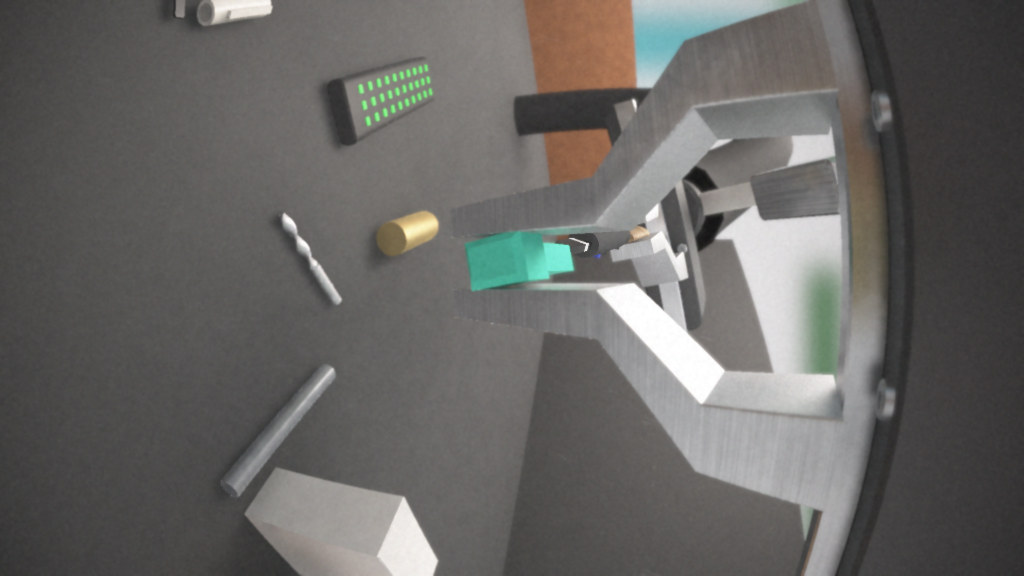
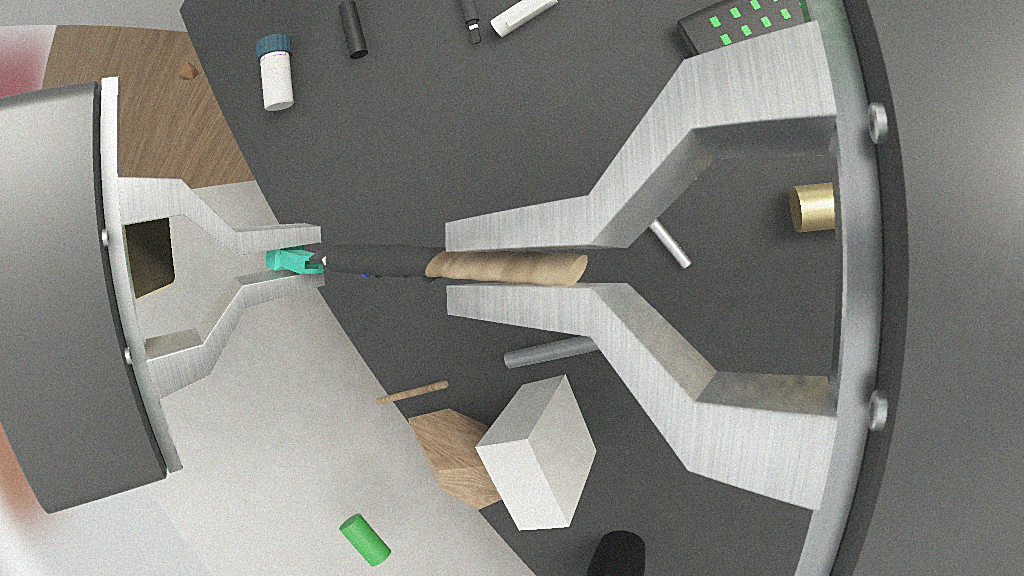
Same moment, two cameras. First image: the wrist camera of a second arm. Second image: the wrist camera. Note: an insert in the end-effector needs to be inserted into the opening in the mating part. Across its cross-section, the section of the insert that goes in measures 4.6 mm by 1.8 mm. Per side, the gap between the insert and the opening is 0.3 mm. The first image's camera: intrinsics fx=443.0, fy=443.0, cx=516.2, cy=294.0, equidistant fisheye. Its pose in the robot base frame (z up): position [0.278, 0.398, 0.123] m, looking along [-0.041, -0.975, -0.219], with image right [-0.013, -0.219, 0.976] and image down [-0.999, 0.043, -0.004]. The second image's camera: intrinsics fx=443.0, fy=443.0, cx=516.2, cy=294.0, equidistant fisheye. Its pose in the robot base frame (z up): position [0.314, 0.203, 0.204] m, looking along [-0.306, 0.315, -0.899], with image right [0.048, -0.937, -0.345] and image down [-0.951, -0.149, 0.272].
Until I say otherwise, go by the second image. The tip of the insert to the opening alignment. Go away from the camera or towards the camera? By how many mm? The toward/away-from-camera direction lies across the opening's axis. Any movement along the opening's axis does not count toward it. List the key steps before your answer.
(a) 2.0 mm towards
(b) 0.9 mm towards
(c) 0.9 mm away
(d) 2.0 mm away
The second image: tip at [313, 257], opening at [312, 264]
The first image: tip at [562, 248], opening at [553, 261]
Let g be the gap along the axis, d the offset away from the second image's camera, and s the offset downward in the second image
s ≈ -2.3 mm
In the second image it looks -0.2 mm out along the axis: 0.5 g + 0.87 d + 0.01 s = -0.2
In the first image it looks 1.9 mm out along the axis: 0.4 g - 0.82 d + 0.41 s = 1.9
Solving: g = 3.1 mm, d = -2.0 mm
=> d
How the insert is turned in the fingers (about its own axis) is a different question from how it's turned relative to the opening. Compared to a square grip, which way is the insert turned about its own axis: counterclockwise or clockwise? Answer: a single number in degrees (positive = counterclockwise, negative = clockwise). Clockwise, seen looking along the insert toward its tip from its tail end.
30
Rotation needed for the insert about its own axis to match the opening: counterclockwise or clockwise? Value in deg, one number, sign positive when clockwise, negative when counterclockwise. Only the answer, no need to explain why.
30
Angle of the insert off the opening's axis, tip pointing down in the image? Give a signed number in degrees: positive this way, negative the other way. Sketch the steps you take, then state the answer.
Tip at [313, 257]
50 mm back along its center line: [424, 261]
If it were straight, that would be at [424, 288]
The difference has a component of 25.4 px up in the image
At about 4.58 px/mm, that's 25.4 / 4.58 = 5.5 mm
Its tail end leans asin(5.5 / 50) = 6° that way, so its tip points down in the image
=> 6
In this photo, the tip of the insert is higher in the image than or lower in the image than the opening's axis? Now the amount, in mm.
higher, 2.3 mm
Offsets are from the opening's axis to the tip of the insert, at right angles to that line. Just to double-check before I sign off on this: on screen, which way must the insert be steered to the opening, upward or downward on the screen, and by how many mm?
Downward, 2.3 mm
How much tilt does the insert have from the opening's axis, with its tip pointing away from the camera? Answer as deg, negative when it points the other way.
2
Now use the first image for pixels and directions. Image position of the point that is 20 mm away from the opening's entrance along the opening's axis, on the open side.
[584, 261]
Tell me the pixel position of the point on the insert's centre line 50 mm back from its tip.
[617, 235]
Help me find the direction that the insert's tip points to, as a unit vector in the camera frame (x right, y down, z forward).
[-0.45, 0.18, -0.87]
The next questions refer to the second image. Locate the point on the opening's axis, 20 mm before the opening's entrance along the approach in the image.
[346, 275]
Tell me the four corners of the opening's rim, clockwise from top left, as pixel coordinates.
[305, 260], [319, 260], [319, 268], [304, 268]
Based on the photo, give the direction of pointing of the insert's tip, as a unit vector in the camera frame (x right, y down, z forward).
[-0.82, -0.08, 0.57]
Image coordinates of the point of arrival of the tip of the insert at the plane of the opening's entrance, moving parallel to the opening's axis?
[309, 255]
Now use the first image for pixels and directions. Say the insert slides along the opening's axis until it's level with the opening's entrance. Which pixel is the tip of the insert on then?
[557, 247]
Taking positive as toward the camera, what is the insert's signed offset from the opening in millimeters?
+0.6 mm
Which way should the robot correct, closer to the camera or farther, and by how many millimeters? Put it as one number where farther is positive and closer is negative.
+0.6 mm
